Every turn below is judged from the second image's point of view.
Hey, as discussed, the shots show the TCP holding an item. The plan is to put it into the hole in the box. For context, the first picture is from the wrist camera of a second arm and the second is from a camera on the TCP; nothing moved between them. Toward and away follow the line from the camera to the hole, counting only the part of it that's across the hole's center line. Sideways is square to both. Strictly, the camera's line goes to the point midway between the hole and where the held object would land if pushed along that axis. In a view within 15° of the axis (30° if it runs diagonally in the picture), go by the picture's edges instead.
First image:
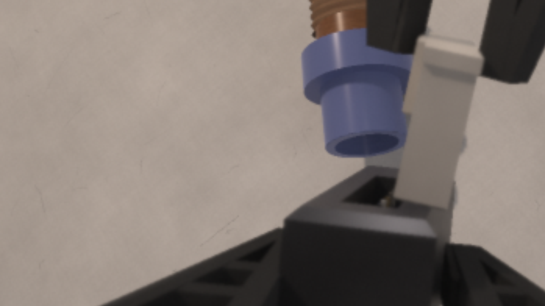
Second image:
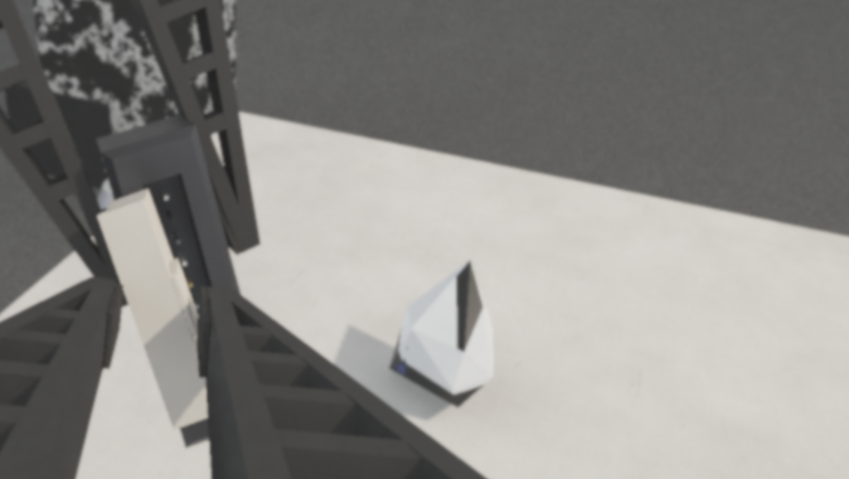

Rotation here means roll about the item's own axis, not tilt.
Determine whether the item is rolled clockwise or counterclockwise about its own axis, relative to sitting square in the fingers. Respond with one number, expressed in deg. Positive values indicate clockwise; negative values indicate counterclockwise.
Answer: -25.0

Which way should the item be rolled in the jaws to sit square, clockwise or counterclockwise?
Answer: clockwise
